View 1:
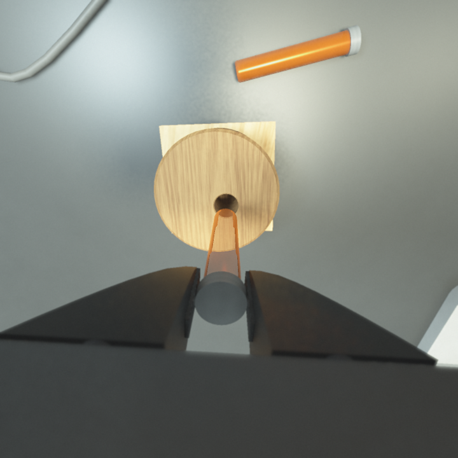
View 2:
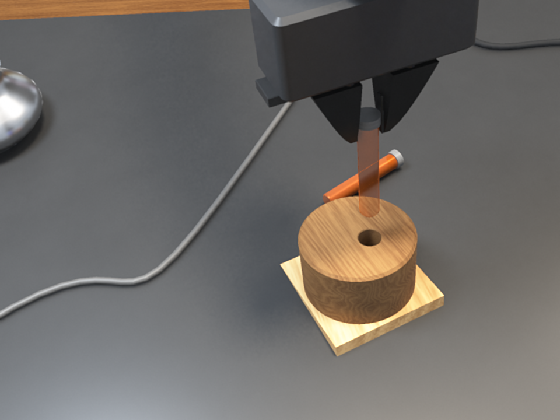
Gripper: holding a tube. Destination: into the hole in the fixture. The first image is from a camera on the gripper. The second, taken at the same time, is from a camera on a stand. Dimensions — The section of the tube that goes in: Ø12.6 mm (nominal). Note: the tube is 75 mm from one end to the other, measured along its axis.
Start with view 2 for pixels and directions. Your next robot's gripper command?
It's lined up and straight, so guide it straight in.
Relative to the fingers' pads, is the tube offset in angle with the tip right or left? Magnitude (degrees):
0°
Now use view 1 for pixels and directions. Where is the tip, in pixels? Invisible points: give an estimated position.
(225, 219)
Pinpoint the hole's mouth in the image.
(226, 206)
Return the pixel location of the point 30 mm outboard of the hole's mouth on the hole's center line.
(225, 221)
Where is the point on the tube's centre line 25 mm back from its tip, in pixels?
(224, 236)
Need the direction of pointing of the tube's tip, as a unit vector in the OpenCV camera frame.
[0.02, -0.36, 0.93]
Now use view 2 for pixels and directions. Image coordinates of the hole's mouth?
(369, 237)
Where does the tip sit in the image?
(369, 210)
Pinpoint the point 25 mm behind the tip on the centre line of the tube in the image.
(368, 181)
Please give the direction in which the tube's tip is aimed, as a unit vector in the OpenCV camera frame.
[0.11, 0.72, 0.68]
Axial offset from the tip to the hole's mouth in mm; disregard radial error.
24 mm
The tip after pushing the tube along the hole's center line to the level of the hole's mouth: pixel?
(370, 237)
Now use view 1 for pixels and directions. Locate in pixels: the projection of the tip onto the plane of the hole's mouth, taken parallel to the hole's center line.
(226, 206)
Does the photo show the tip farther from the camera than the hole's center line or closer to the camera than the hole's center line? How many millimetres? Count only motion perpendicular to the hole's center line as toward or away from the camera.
0 mm
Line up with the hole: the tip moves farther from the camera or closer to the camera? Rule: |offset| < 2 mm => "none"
none
